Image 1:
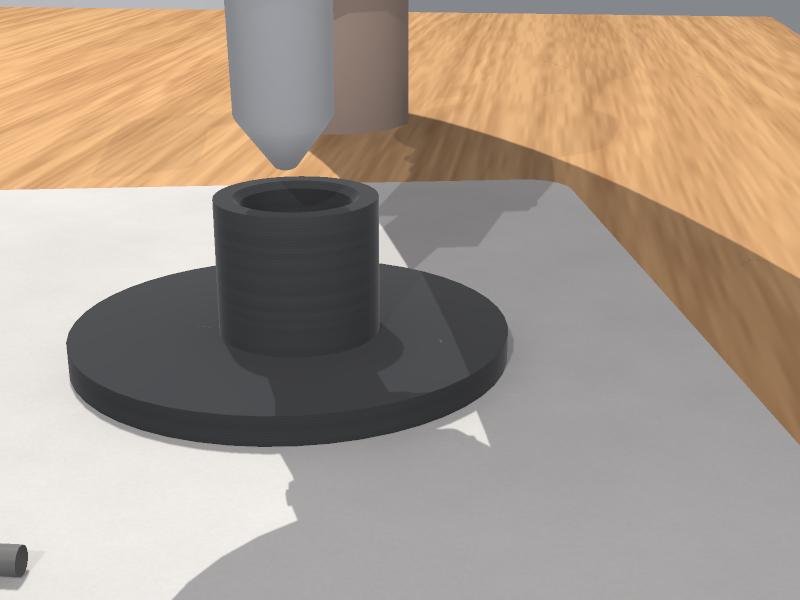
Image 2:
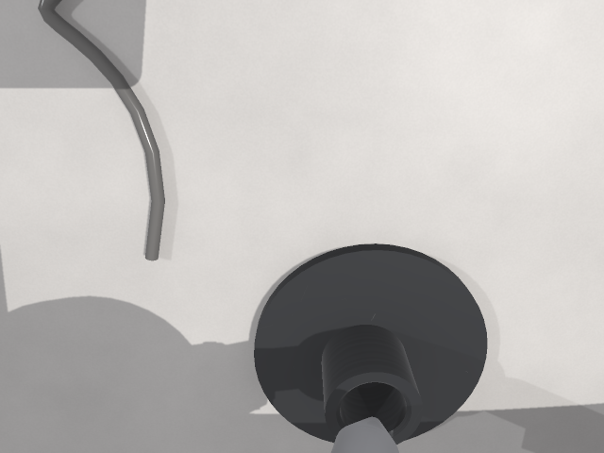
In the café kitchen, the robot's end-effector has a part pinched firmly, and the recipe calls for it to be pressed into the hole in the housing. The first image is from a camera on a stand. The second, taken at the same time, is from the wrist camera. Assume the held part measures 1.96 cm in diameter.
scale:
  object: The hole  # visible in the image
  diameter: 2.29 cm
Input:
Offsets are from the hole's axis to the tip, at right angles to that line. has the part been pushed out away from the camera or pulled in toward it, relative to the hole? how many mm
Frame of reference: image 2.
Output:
pulled in toward the camera, 2.0 mm
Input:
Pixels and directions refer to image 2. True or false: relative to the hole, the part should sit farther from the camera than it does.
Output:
True
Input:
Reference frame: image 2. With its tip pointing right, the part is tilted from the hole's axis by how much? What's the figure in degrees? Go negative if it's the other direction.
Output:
18
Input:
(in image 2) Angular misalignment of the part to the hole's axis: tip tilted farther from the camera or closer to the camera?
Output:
farther
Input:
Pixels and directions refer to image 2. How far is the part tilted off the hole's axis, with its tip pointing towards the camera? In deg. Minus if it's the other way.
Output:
-5
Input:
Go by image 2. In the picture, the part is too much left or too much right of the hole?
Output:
Too much left
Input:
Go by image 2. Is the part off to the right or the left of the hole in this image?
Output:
The left
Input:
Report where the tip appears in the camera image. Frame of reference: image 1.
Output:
[285, 163]
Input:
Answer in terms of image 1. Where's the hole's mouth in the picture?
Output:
[295, 195]
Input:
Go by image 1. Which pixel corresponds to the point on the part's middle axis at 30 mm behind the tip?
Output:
[279, 22]
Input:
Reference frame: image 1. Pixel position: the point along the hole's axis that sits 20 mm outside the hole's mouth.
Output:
[292, 96]
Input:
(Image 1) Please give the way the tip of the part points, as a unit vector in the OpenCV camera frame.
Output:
[-0.02, 0.79, 0.61]
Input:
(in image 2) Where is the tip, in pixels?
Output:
[373, 423]
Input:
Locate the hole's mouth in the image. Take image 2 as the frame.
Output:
[373, 412]
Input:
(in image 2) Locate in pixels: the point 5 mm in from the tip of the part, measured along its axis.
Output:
[370, 434]
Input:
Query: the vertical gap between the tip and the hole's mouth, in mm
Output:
6.8 mm
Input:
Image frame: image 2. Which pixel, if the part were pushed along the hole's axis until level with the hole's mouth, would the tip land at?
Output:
[370, 408]
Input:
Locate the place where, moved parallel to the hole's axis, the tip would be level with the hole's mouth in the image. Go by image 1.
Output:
[286, 197]
